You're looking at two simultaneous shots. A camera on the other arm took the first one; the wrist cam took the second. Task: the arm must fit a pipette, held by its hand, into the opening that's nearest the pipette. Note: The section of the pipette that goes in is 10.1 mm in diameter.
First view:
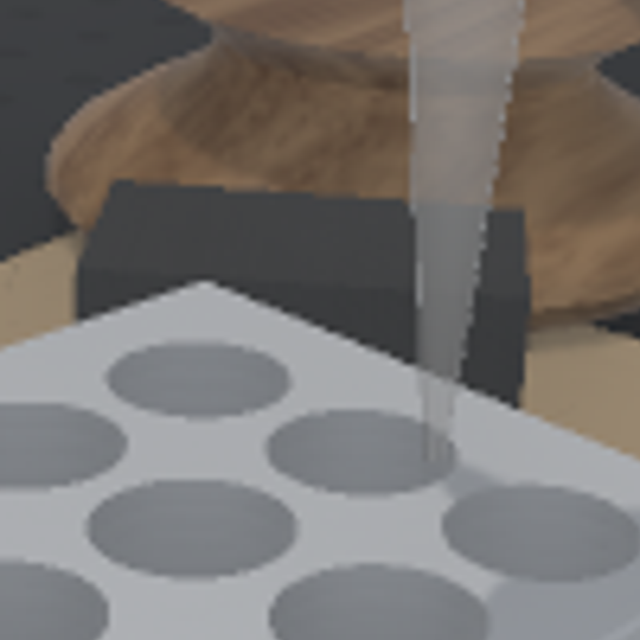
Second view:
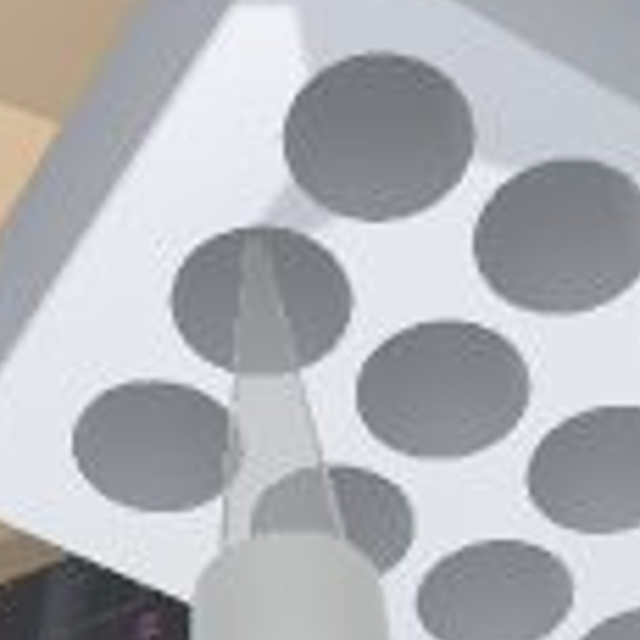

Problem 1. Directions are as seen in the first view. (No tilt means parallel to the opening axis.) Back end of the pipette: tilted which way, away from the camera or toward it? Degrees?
Toward the camera, 4°
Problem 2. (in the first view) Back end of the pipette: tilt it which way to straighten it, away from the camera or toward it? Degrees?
Away from the camera, 4°
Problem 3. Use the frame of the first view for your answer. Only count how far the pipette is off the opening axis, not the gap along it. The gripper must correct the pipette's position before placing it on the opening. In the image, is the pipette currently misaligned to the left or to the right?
To the right
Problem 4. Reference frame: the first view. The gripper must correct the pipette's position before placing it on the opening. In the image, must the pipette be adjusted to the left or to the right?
To the left
